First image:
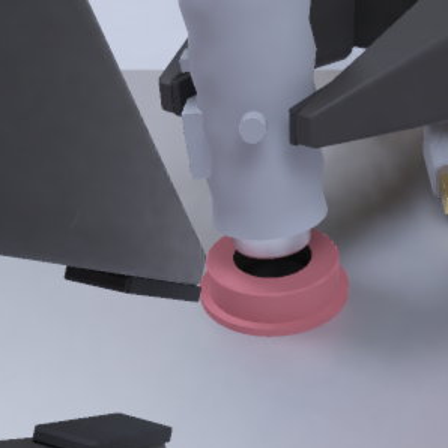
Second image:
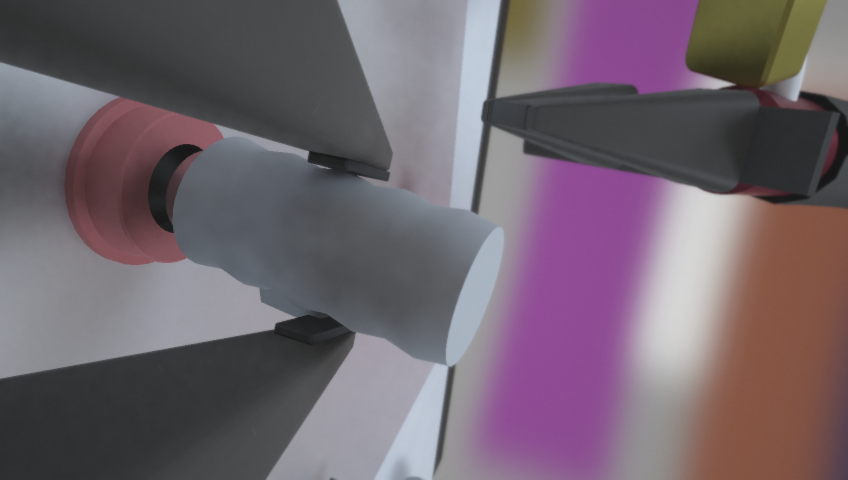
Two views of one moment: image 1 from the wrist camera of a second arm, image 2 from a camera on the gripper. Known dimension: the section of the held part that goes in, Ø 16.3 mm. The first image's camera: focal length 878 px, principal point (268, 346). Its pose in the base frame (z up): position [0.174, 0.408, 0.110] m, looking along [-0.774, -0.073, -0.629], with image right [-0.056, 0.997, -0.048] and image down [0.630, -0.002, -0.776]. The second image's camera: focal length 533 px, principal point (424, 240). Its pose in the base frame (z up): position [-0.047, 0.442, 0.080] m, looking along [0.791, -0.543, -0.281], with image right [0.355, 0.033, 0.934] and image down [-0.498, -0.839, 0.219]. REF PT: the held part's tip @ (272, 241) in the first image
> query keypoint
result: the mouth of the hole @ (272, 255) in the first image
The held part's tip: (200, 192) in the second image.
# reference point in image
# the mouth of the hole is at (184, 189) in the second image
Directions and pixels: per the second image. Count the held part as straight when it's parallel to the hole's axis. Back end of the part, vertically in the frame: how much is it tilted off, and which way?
6°, down

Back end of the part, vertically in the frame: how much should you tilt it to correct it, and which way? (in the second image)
6°, up

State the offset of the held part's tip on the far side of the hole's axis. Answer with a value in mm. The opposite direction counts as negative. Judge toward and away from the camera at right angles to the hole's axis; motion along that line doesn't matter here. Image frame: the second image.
0.0

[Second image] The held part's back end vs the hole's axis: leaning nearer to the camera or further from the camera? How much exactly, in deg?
nearer, 2 degrees

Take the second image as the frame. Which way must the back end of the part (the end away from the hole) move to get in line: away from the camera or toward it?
Away from the camera
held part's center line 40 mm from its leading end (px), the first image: (250, 44)
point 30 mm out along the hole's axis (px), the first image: (265, 121)
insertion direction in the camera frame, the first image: [0.05, 0.78, 0.63]
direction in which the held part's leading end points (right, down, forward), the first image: [0.10, 0.83, 0.55]
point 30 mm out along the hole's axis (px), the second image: (329, 223)
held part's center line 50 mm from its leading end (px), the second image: (451, 287)
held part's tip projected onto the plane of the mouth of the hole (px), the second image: (184, 188)
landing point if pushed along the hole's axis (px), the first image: (273, 255)

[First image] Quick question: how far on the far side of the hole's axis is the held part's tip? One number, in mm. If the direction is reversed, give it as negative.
-0.1

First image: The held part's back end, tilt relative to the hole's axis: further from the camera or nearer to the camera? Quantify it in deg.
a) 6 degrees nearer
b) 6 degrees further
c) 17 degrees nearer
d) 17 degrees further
b

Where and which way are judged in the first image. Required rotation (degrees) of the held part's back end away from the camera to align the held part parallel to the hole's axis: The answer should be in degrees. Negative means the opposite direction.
-6

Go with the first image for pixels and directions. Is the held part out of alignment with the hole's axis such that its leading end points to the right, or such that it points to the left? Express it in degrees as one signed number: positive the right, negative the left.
3

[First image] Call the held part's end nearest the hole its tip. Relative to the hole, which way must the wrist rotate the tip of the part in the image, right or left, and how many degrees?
Left, 3 degrees
